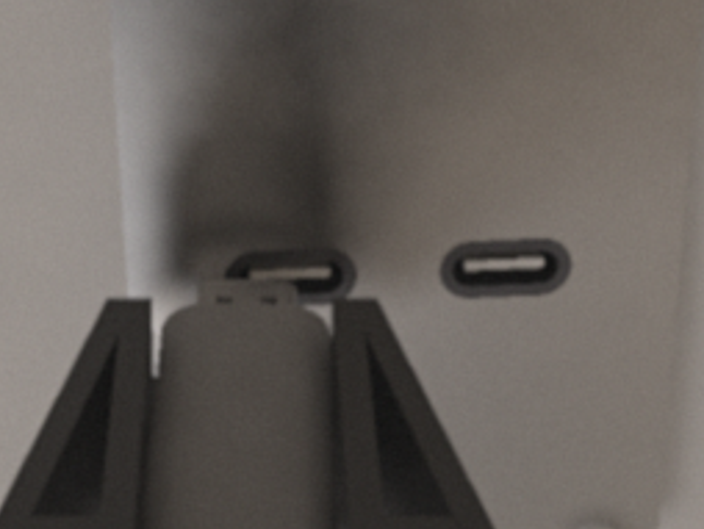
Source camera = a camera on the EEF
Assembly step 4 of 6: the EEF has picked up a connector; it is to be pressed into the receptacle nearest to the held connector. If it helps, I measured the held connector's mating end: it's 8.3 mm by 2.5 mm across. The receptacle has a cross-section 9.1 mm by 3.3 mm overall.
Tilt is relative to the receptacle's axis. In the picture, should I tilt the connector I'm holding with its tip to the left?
Yes
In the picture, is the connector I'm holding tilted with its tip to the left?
No
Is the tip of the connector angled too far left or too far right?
Too far right
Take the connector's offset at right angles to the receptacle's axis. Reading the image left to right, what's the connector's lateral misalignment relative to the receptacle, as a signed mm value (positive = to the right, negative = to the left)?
-3.8 mm
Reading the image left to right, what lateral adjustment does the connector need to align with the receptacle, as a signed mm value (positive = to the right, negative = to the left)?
+3.8 mm
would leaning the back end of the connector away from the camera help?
no
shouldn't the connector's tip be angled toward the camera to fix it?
no
